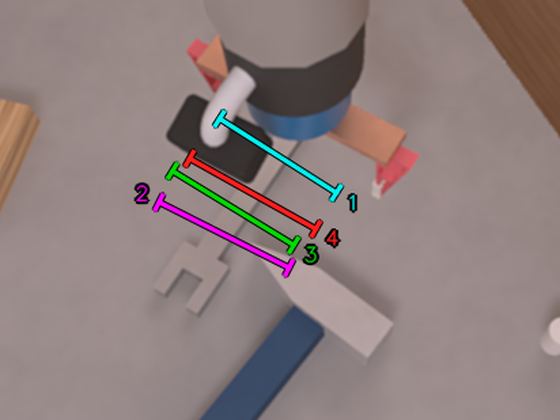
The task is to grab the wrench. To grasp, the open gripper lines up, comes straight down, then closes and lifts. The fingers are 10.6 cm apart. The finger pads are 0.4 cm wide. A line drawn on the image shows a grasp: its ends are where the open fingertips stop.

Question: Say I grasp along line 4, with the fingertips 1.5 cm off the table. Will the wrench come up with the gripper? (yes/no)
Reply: no
